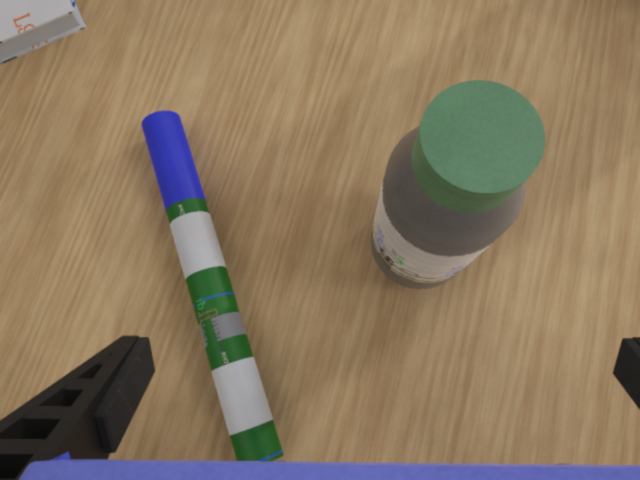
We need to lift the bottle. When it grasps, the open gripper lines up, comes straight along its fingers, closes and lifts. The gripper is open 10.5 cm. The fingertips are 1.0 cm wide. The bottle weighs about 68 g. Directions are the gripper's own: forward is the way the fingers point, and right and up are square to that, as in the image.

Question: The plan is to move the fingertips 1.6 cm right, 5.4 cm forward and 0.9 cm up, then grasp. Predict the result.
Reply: It's held firmly, and lifts cleanly.

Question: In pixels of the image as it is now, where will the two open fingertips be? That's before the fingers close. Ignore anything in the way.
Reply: (251, 223) and (588, 222)

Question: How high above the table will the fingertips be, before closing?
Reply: 4.6 cm

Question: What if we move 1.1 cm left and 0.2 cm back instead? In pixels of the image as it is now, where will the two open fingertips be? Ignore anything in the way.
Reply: (101, 358) and (568, 360)

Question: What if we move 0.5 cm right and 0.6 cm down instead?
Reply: (178, 375) and (632, 377)

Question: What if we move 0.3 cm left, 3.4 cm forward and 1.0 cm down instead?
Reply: (185, 310) and (541, 311)
